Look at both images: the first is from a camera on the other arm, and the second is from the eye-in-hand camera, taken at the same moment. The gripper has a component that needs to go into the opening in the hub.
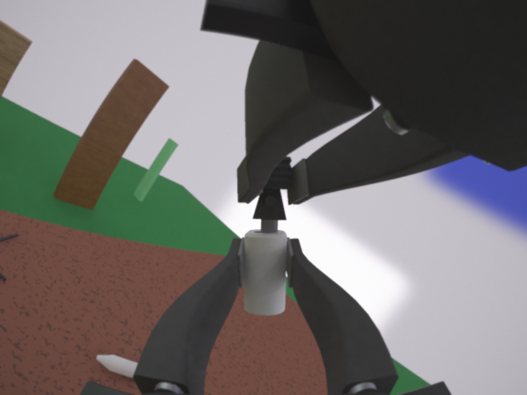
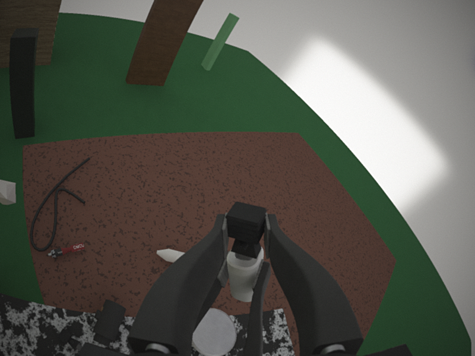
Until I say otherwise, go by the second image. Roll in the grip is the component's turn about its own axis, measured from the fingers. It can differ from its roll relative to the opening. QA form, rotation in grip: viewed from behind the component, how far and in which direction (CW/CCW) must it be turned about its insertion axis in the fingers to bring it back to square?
21° CCW
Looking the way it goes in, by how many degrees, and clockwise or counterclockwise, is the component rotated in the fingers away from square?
It's rotated 21° clockwise away from square.
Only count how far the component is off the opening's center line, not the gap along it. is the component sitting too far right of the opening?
yes
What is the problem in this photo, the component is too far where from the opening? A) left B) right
B
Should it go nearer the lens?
No
